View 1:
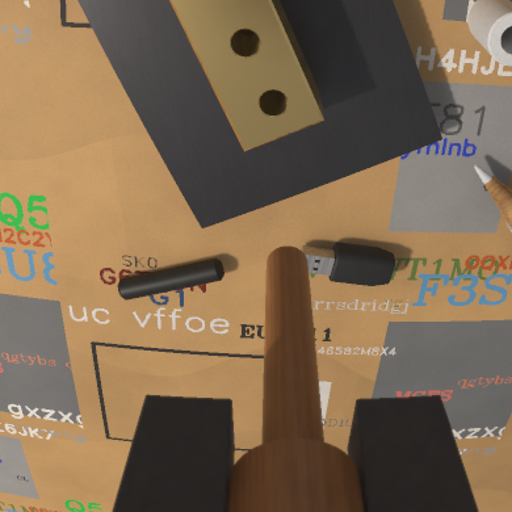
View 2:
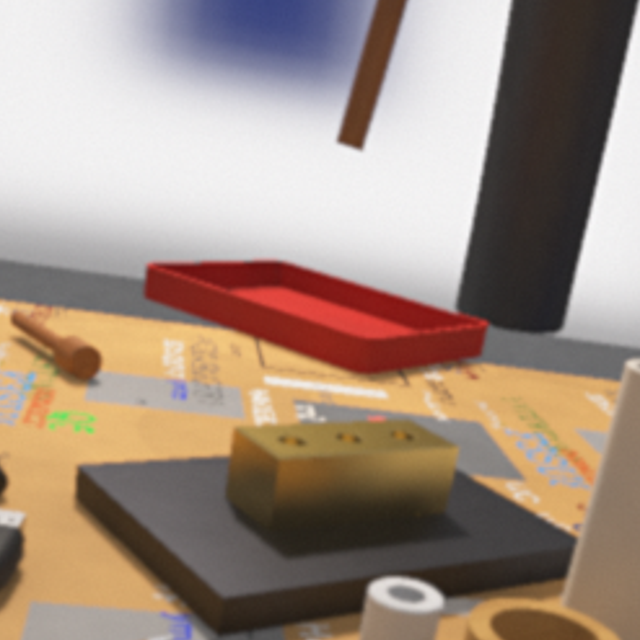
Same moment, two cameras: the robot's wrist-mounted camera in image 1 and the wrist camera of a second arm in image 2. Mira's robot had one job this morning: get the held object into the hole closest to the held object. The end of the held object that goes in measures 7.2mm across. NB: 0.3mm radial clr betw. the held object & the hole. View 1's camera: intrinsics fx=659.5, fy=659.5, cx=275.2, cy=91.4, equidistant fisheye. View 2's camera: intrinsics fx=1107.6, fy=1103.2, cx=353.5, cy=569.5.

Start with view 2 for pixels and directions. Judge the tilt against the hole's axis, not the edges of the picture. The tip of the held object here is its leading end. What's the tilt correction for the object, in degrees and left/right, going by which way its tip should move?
8° right
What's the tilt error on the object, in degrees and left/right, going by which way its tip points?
8° left
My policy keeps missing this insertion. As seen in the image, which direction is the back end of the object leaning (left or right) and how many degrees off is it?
Right, 8 degrees
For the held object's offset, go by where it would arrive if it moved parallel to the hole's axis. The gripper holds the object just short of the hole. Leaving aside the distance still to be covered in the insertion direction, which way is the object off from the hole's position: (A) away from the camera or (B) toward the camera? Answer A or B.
B
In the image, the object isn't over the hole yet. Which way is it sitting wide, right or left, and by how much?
Right, 3.0 mm
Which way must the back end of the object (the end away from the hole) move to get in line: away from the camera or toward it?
Toward it
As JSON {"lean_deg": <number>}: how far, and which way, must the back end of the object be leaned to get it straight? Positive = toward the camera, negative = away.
{"lean_deg": 2}
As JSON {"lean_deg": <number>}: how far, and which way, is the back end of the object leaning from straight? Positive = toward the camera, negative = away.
{"lean_deg": -2}
